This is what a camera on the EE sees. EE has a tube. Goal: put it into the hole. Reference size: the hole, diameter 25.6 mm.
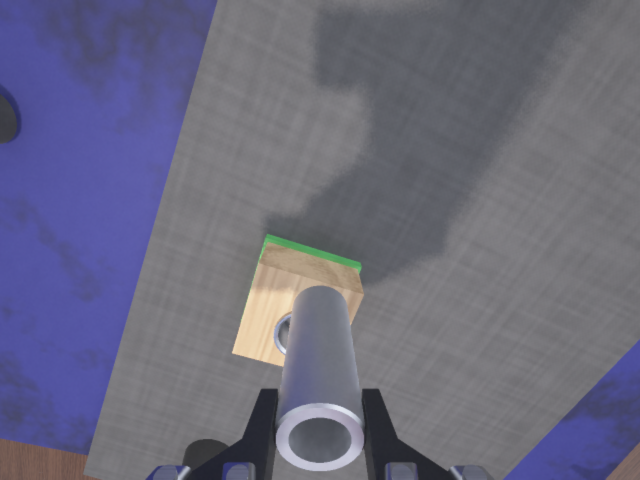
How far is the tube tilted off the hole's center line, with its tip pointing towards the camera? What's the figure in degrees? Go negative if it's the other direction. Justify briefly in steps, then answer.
If it were straight, the tube would be seen about 33° from end-on
It's seen about 33° from end-on
Its back end leans 33 - 33 = 0°
So: 0

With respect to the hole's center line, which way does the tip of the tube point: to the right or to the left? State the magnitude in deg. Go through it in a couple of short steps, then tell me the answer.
Tip at [319, 309]
50 mm back along its center line: [319, 405]
If it were straight, that would be at [319, 405]
The difference has a component of 0.0 px to the right
At about 3.43 px/mm, that's 0.0 / 3.43 = 0.0 mm
Its back end leans asin(0.0 / 50) = 0° that way
So: 0°

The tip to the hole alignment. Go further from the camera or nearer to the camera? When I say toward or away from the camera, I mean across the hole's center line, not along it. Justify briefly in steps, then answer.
Tip at [319, 309], hole at [302, 337]
Gap along the axis ≈ 18.1 mm
Pushed straight in, it lands at [319, 289]
Its miss has a component of 48.8 px nearer to the camera
Scale that way ≈ 1.68 px/mm
Offset = 48.8 / 1.68 = 29.0 mm
So: further

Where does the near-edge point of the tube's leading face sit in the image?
[321, 285]

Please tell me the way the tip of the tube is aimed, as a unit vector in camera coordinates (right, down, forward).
[0.00, -0.35, 0.94]
